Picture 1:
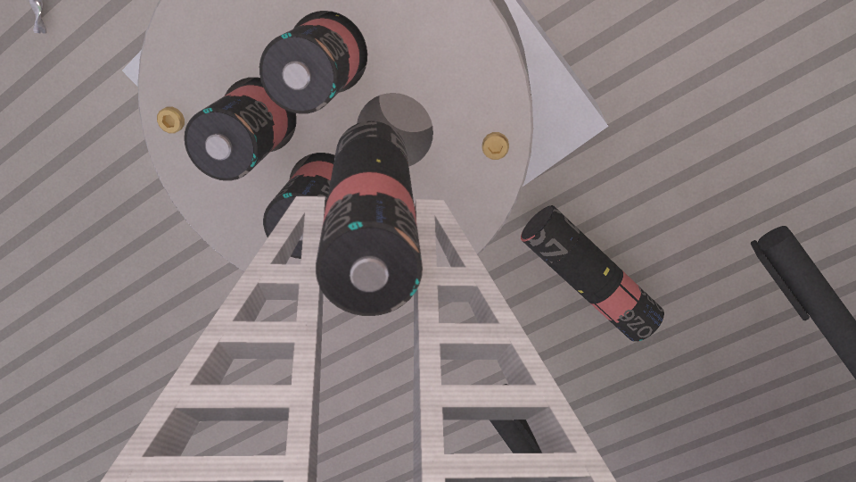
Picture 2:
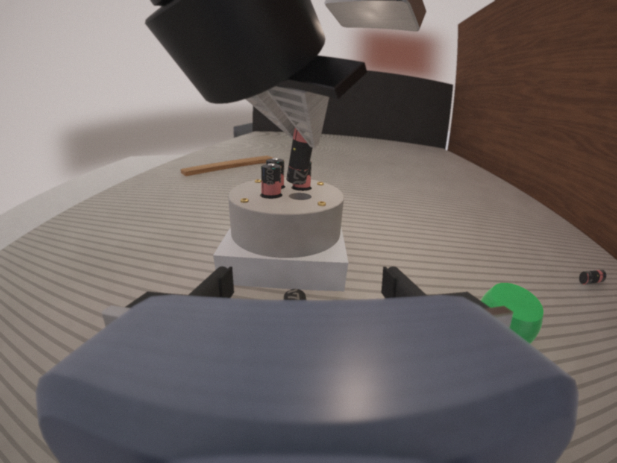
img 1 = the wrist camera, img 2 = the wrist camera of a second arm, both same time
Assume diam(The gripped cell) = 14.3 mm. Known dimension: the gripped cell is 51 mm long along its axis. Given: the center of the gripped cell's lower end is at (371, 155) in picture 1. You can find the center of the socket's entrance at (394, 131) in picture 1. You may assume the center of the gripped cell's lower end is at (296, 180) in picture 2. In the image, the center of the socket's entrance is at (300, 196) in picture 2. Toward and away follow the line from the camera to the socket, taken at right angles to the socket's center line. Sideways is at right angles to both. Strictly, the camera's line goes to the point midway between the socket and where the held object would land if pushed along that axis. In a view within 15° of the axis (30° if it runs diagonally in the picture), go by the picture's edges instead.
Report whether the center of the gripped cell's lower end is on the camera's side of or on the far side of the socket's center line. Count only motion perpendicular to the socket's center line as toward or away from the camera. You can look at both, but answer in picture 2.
far side
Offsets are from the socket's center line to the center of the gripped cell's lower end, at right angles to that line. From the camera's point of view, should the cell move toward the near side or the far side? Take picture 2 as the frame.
Toward the near side.
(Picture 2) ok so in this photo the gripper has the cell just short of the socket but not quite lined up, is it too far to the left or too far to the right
too far to the left
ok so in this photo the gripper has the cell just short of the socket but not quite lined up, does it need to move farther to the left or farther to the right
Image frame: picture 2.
farther to the right
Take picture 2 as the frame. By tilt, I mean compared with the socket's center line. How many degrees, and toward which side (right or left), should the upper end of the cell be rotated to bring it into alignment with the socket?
8° to the left
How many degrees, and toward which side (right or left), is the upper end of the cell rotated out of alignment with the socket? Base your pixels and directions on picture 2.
8° to the right
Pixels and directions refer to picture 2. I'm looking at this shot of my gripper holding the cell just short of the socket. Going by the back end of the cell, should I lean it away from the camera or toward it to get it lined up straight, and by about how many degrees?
Away from the camera, 7°
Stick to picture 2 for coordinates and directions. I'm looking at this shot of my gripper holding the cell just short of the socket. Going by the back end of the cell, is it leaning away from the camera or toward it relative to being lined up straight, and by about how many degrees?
Toward the camera, 7°
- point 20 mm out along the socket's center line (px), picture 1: (378, 161)
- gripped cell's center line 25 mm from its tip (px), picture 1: (370, 201)
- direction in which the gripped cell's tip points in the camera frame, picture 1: [-0.07, -0.43, 0.90]
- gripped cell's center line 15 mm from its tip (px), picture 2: (299, 161)
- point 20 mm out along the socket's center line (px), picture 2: (301, 169)
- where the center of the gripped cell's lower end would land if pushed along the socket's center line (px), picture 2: (295, 195)
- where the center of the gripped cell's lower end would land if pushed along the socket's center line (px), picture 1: (381, 138)
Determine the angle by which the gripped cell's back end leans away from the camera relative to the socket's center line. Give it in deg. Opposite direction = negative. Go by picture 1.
-5
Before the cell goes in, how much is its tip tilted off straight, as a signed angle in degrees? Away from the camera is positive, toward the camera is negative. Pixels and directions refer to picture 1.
+5°
